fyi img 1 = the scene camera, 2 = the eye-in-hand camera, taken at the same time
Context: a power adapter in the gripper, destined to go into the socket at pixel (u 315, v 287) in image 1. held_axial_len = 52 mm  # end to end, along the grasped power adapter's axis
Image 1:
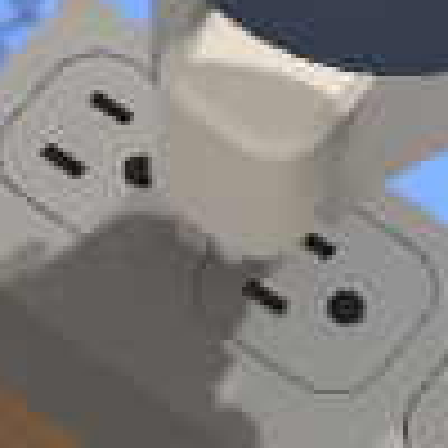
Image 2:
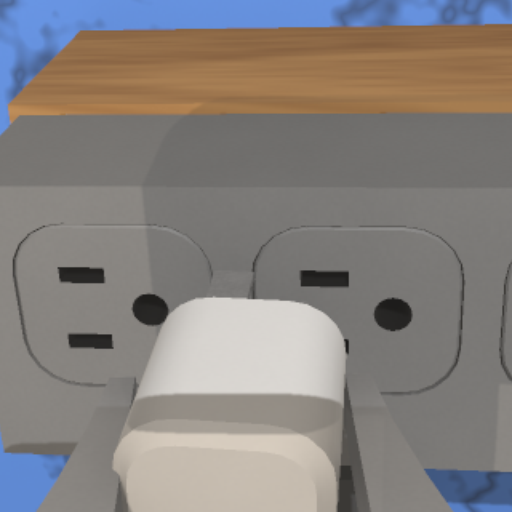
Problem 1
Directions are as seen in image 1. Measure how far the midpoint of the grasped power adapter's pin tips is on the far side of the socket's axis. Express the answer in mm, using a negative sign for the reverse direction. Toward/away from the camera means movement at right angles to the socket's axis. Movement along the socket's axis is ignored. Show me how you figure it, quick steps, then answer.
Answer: Image 1: leading end at [242, 234], socket at [315, 287]
Image 2: leading end at [266, 309], socket at [356, 313]
Let g be the gap along the axis, d the offset away from image 1's camera, and s the offset to the right in image 1
s ≈ -12.8 mm
In image 1 it looks 6.2 mm out along the axis: 0.49 g + 0.87 d + 0.02 s = 6.2
In image 2 it looks 0.2 mm out along the axis: 0.5 g - 0.75 d - 0.44 s = 0.2
Solving: g = 0.1 mm, d = 7.3 mm
Answer: 7.3
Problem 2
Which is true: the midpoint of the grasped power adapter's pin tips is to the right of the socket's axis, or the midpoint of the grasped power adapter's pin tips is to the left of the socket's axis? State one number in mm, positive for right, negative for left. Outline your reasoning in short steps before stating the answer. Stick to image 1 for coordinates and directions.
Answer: Leading end at [242, 234], socket at [315, 287]
Gap along the axis ≈ 0.2 mm
Pushed straight in, it lands at [242, 234]
Its miss has a component of 81.1 px left
Scale that way ≈ 6.36 px/mm
Offset = 81.1 / 6.36 = 12.8 mm
Answer: -12.8
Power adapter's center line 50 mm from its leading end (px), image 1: [267, 65]
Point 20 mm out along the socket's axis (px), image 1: [327, 224]
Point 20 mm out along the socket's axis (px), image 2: [352, 382]
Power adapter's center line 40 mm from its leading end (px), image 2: [234, 462]
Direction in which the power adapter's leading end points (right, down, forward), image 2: [0.12, -0.46, 0.88]
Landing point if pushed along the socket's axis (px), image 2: [266, 309]
